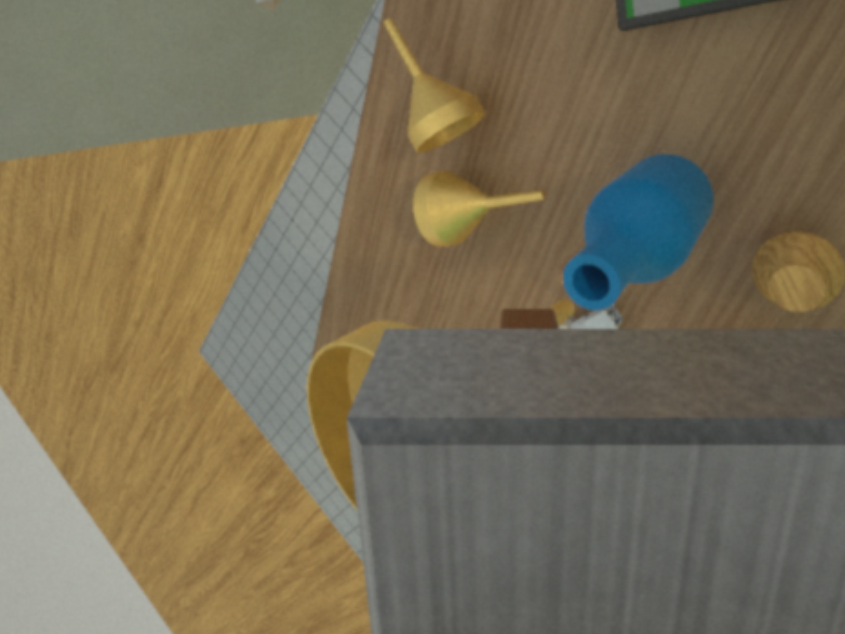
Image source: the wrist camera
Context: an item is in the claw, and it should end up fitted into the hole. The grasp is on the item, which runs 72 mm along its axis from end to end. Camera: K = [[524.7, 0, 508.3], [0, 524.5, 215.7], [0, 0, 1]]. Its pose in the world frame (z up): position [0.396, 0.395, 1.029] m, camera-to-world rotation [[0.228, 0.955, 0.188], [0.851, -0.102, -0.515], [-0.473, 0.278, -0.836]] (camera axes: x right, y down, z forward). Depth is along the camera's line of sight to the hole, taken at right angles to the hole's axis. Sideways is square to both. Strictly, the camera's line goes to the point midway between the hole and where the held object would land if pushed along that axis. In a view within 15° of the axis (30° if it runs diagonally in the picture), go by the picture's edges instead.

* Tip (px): (566,307)
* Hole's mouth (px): (590,282)
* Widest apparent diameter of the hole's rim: 40 px
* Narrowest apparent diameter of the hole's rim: 34 px
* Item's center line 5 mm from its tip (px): (558,313)
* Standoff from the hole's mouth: 23.6 mm
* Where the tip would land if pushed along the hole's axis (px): (593,277)
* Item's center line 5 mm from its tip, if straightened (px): (560,314)
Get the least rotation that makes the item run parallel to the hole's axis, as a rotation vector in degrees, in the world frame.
[-8, 2, 0]
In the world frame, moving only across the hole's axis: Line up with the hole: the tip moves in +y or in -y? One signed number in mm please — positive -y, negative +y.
1.5
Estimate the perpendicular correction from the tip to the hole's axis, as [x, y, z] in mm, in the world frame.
[1.8, -1.5, 0.0]
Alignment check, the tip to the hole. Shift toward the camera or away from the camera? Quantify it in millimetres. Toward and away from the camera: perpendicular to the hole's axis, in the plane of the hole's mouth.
Away, 2.3 mm
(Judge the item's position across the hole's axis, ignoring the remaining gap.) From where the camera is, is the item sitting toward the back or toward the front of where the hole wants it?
front
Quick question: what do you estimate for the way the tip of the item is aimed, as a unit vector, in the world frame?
[0.04, 0.14, -0.99]
